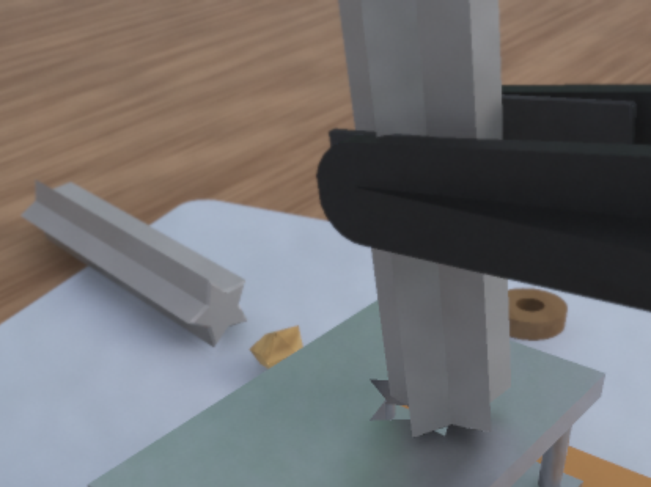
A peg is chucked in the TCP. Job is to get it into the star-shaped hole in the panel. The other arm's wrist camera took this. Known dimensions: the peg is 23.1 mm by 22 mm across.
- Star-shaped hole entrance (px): (421, 400)
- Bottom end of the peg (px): (450, 406)
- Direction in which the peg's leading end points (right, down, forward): [0.15, 0.76, 0.63]
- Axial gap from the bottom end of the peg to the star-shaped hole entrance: 1 mm
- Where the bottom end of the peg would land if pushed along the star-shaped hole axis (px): (450, 412)
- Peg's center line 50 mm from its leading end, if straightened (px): (475, 142)
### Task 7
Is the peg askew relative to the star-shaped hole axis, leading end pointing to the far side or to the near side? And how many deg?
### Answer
Far side, 3°
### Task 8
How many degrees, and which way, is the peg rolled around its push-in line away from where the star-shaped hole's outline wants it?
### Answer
15° counterclockwise.
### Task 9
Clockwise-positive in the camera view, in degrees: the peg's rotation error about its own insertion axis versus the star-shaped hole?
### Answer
-15°
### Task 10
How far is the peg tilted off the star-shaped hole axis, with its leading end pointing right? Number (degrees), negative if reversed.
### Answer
8
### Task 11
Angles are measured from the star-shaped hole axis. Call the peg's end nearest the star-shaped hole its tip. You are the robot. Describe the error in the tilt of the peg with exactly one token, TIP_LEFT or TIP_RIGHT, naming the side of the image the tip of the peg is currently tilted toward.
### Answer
TIP_RIGHT
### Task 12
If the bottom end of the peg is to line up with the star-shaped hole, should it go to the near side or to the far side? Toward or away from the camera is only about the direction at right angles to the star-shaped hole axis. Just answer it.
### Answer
Far side
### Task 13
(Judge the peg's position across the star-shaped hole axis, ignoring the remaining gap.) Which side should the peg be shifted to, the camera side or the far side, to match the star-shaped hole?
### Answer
The far side, 4 mm.
